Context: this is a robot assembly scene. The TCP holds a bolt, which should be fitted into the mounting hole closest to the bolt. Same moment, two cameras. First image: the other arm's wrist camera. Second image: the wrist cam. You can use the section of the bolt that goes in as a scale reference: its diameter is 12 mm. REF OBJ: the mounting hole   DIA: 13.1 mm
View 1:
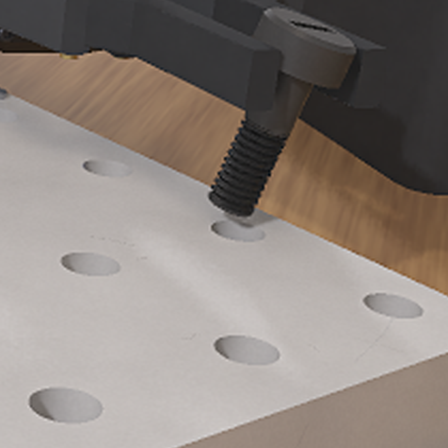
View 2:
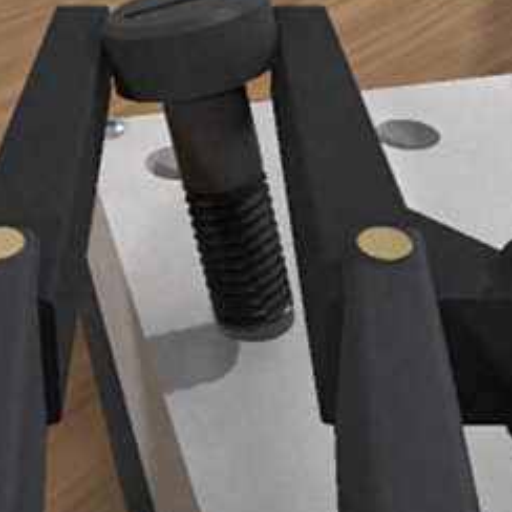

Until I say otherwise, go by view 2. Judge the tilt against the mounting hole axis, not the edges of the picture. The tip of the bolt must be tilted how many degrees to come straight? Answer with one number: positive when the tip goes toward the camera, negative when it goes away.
-6°
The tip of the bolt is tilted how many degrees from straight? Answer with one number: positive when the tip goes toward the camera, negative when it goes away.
+6°
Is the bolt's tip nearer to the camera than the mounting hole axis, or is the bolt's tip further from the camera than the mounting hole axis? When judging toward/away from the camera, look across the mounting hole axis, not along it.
nearer
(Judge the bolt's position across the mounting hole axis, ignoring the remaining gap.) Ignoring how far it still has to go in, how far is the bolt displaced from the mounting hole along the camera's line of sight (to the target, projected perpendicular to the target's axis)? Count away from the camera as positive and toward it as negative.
-5 mm
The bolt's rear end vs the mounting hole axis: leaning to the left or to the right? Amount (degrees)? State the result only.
13° left
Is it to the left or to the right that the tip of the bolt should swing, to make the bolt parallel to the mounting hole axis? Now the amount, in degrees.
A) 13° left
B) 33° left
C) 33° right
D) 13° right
A
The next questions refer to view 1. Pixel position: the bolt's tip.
x=229, y=205
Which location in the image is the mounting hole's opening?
x=238, y=231
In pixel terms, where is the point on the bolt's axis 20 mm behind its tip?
x=264, y=131
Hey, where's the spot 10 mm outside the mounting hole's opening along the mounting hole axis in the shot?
x=245, y=191
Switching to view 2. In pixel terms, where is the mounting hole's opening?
x=251, y=313
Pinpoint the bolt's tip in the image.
x=254, y=310
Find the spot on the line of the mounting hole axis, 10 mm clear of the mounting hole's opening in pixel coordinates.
x=252, y=257
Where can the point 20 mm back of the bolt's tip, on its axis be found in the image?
x=224, y=183
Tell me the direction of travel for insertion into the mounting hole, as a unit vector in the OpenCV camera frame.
[0.00, 0.92, 0.39]
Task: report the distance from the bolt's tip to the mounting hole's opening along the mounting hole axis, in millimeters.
4
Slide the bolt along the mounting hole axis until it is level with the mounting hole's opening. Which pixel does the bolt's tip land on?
x=253, y=335
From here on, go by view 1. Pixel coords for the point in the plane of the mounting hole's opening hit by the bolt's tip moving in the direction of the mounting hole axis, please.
x=226, y=223
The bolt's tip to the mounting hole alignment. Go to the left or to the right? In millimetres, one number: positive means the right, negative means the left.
3
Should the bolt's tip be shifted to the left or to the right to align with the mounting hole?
right
